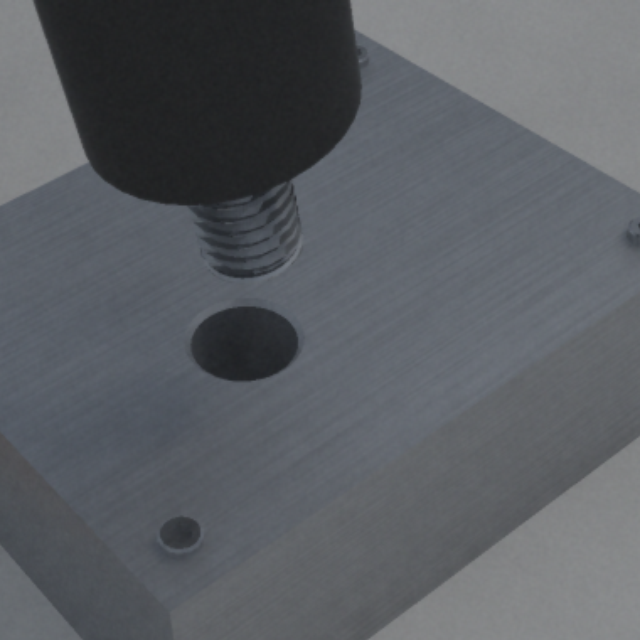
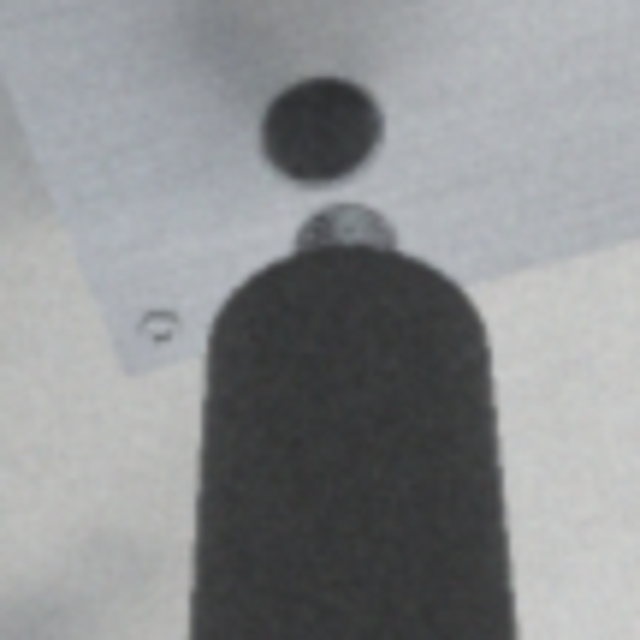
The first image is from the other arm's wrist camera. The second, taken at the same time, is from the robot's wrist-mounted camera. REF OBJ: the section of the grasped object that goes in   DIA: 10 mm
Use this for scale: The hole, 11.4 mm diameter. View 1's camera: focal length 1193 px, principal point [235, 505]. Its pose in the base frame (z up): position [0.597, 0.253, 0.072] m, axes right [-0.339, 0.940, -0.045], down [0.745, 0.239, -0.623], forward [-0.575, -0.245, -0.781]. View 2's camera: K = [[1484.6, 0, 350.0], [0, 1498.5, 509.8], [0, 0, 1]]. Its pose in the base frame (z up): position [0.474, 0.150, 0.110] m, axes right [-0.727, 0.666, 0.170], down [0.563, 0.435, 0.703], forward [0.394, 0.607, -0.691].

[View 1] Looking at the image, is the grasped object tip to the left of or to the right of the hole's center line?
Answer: Right
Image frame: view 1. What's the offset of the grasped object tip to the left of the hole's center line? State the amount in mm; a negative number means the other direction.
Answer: -1.3
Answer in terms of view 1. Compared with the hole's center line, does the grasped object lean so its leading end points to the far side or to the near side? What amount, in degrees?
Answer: 4 degrees to the far side
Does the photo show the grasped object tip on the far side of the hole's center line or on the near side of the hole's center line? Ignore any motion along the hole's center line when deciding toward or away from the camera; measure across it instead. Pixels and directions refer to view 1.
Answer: Near side
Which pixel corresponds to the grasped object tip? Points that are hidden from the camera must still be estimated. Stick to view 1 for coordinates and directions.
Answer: [253, 249]
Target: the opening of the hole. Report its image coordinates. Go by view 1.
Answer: [244, 338]
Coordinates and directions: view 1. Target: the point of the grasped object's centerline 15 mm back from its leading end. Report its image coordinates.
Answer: [222, 119]
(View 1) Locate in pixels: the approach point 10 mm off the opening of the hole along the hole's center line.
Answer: [240, 264]
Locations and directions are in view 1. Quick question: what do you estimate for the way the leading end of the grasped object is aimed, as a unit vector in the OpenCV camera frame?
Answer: [0.18, 0.55, 0.81]
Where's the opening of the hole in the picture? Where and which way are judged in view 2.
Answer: [321, 135]
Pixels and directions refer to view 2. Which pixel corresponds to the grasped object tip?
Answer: [346, 245]
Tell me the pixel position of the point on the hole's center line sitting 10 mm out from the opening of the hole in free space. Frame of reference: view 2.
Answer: [338, 194]
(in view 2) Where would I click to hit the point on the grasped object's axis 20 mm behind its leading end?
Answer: [348, 391]
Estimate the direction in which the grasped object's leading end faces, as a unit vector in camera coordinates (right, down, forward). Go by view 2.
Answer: [-0.01, -0.71, 0.70]
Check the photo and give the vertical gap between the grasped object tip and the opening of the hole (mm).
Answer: 13.9
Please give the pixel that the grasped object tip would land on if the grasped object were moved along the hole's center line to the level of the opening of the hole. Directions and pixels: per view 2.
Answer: [322, 162]
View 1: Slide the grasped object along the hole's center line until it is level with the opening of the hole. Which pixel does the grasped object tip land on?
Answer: [257, 355]
